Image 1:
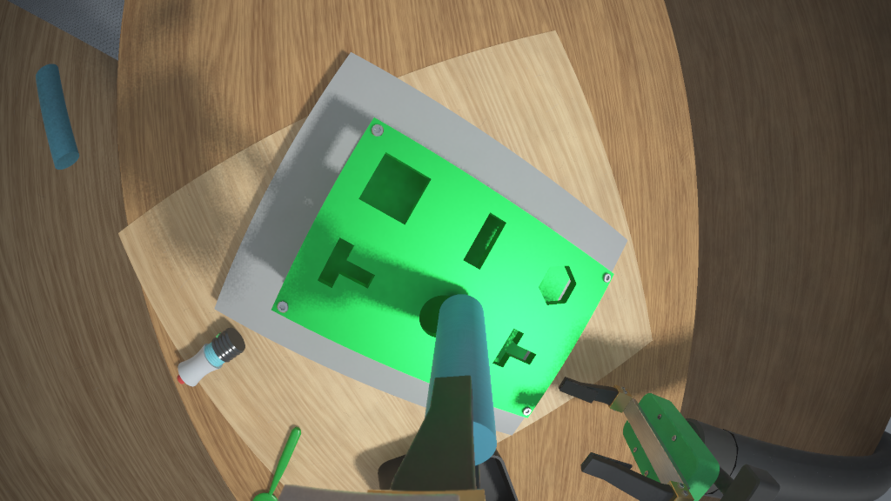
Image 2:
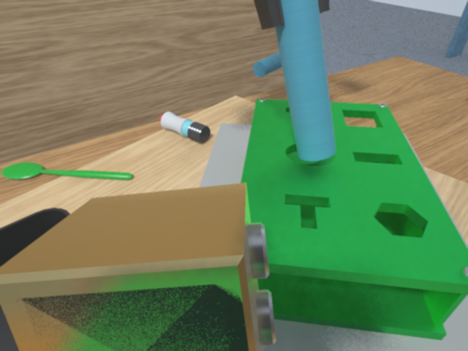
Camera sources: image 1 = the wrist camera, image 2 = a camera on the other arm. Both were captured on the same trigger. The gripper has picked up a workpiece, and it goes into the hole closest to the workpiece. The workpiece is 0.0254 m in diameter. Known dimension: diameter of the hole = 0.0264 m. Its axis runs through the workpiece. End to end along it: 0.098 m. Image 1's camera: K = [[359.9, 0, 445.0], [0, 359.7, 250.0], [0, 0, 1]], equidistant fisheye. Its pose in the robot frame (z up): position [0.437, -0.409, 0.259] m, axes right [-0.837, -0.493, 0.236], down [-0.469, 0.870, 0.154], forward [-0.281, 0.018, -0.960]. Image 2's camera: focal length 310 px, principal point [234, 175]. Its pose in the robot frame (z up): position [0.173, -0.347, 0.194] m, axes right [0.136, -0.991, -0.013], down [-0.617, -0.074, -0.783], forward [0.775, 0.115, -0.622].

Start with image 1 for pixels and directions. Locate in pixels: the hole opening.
[441, 317]

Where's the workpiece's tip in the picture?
[461, 314]

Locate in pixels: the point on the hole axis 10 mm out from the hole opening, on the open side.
[445, 322]

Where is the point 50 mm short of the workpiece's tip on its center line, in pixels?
[460, 365]

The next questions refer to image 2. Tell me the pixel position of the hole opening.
[304, 153]

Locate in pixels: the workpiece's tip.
[316, 152]

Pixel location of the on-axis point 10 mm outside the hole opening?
[305, 141]

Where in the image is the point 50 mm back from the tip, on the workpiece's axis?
[305, 79]

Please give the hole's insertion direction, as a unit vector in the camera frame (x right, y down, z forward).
[0.01, 0.78, 0.62]

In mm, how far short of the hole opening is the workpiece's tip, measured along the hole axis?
6.2 mm

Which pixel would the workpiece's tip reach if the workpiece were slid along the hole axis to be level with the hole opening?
[315, 159]

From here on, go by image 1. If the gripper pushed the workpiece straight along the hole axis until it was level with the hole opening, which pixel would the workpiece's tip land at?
[458, 311]

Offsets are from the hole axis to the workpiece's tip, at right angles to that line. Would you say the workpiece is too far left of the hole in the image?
No

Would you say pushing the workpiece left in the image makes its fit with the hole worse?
No

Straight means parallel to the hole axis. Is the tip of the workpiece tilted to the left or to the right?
The tip is tilted to the right.

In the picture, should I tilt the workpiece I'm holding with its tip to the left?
Yes

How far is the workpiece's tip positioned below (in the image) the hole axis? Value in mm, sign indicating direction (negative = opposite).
-2.8

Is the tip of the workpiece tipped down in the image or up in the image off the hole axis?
up

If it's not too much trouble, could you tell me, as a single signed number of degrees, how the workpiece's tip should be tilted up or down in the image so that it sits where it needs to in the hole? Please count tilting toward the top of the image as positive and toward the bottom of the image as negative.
-8°
